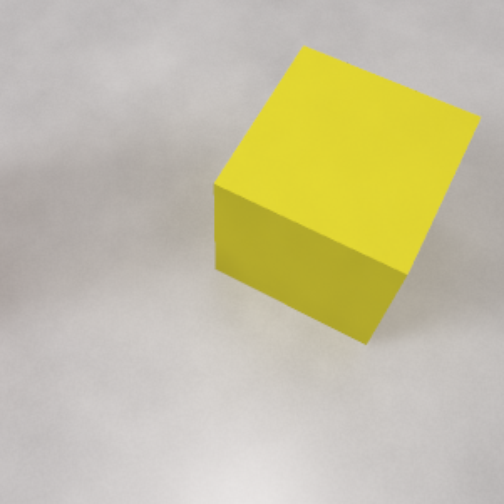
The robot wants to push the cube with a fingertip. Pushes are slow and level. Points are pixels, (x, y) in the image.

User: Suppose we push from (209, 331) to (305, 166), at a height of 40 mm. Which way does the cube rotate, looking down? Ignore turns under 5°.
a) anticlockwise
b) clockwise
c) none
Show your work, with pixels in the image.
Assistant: In the image, it goes mostly up.
The center of mass is at (335, 200). Projected to the push's height, it's at (342, 176).
The push's line passes left of the center of mass.
Pushing up, left of the center of mass, turns it clockwise.
Answer: b
